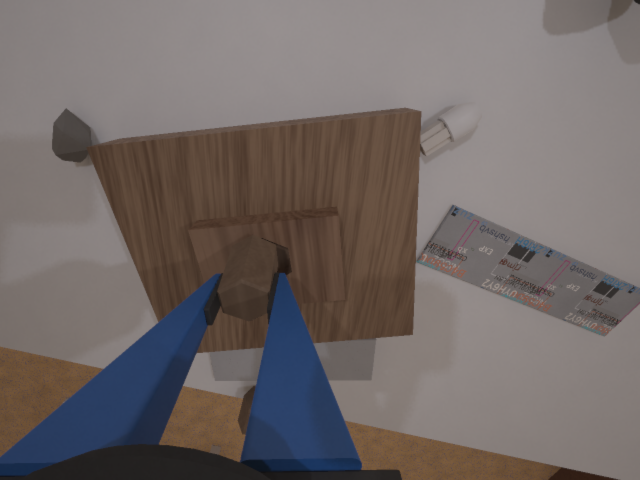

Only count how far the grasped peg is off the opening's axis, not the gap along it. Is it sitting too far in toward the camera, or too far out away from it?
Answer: Too far in toward the camera
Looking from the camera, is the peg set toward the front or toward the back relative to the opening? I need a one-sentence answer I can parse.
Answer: It is set toward the front.
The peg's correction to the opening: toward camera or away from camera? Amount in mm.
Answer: Away from camera, 4.0 mm.
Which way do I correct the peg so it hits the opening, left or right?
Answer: right
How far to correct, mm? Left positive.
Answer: -6.3 mm
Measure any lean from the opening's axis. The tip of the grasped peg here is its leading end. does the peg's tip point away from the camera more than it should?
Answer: no
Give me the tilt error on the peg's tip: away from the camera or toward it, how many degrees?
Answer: Toward the camera, 7°
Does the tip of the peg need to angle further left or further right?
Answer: Further right
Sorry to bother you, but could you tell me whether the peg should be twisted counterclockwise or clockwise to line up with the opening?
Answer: Counterclockwise
